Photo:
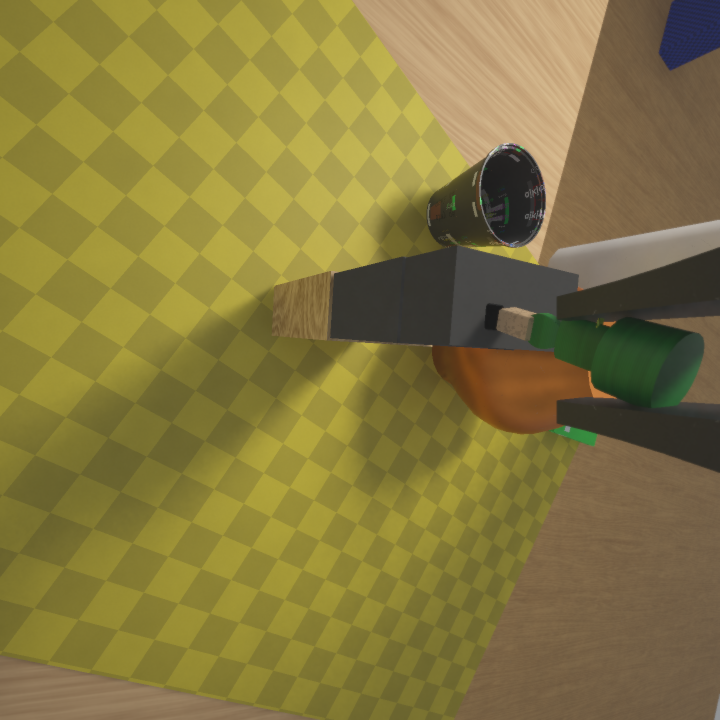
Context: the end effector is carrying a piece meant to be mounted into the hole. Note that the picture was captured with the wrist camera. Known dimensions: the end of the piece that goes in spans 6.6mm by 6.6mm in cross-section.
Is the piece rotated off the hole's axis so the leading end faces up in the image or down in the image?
up

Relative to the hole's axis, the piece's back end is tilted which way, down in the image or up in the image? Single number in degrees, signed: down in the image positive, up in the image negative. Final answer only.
+15

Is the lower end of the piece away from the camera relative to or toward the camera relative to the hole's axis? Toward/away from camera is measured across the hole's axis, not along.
away

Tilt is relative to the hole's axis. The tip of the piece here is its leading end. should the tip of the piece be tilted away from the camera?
no

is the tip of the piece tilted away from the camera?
yes

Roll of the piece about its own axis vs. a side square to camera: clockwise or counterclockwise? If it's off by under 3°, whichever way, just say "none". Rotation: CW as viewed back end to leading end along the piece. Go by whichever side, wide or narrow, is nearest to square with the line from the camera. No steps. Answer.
counterclockwise

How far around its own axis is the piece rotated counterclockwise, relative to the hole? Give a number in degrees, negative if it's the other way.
+11

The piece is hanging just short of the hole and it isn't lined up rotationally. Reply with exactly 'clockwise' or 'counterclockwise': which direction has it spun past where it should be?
counterclockwise

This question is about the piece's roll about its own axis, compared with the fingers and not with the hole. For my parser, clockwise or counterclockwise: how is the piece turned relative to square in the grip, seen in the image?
counterclockwise

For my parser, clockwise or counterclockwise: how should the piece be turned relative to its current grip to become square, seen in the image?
clockwise

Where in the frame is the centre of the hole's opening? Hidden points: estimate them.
(494, 317)

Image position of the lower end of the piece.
(505, 318)

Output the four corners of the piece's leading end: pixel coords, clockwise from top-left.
(499, 308), (515, 306), (511, 328), (495, 330)

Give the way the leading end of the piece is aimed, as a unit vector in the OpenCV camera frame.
[-0.45, -0.34, 0.83]

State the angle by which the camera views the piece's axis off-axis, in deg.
50°

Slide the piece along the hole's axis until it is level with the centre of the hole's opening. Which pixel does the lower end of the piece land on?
(499, 318)
